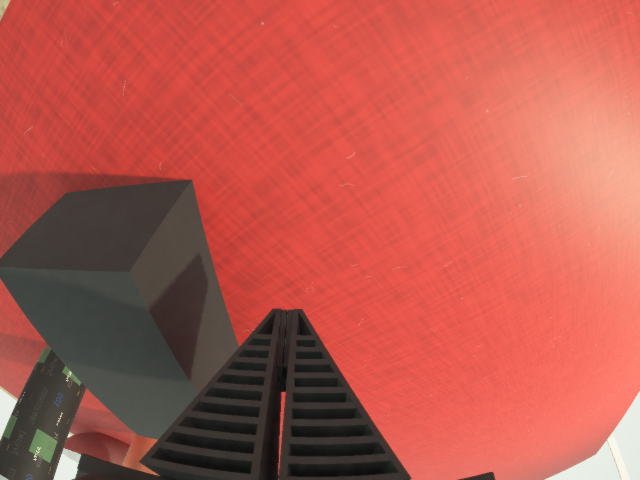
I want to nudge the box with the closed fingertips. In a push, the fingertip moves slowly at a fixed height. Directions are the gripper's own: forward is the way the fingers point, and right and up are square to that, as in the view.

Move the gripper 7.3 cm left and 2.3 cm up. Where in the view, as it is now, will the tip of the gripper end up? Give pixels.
[99, 271]

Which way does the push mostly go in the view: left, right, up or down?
left

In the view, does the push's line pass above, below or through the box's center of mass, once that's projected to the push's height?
Above it

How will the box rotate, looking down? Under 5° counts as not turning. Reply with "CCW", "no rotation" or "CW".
CCW

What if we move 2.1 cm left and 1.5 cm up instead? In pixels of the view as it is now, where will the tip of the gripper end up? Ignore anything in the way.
[226, 293]

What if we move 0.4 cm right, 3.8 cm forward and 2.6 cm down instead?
[303, 299]
